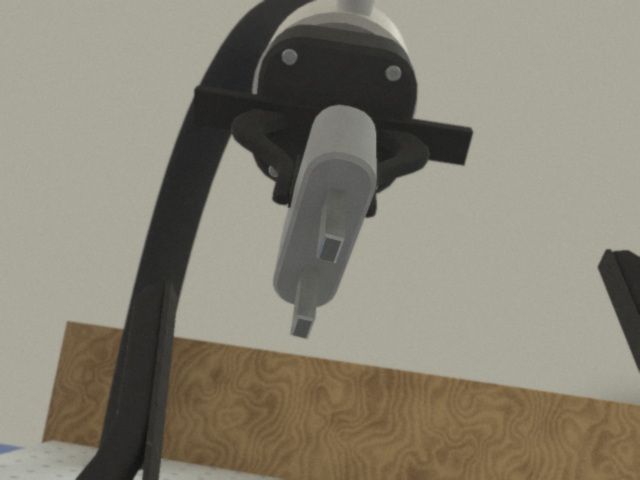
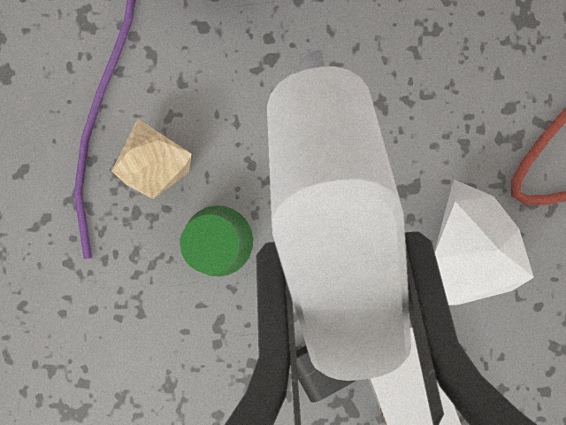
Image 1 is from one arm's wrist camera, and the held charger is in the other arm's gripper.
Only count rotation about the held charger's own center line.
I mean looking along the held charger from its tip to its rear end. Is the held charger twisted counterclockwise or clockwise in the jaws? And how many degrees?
7.4 degrees clockwise

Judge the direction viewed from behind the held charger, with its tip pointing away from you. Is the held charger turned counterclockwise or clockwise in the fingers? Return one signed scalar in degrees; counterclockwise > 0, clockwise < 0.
7.4

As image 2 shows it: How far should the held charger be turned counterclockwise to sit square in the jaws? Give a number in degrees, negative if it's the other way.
-7.4
